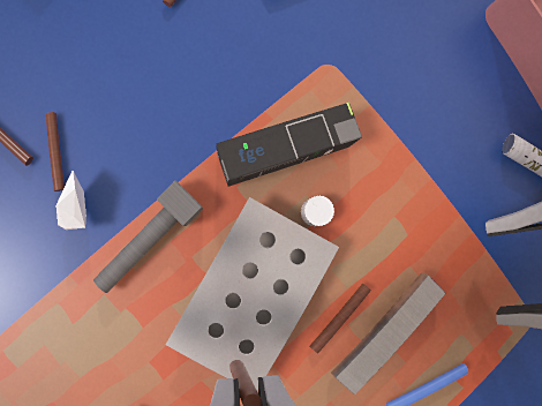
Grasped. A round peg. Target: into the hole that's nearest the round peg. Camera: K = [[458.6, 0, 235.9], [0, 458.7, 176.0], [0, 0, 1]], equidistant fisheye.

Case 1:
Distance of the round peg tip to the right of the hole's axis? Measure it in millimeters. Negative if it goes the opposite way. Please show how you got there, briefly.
Tip at [236, 366], hole at [246, 347]
Gap along the axis ≈ 33.1 mm
Pushed straight in, it lands at [235, 348]
Its miss has a component of 11.1 px to the left
Scale that way ≈ 2.03 px/mm
Offset = 11.1 / 2.03 = 5.5 mm
=> -5.5

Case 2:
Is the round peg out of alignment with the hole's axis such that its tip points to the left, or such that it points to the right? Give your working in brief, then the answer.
Tip at [236, 366]
30 mm back along its center line: [246, 389]
If it were straight, that would be at [238, 389]
The difference has a component of 7.7 px to the right
At about 2.78 px/mm, that's 7.7 / 2.78 = 2.8 mm
Its tail end leans asin(2.8 / 30) = 5° that way, so its tip points to the left
=> Left

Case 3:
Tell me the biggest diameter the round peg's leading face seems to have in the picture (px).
15 px

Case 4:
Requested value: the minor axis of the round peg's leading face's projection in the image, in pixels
14 px

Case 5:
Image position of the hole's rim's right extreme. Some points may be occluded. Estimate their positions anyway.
[254, 346]

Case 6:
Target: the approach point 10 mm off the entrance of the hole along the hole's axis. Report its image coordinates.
[247, 351]

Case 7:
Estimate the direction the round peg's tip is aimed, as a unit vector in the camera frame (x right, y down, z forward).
[-0.11, 0.13, 0.99]

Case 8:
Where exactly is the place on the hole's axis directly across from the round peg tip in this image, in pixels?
[249, 365]
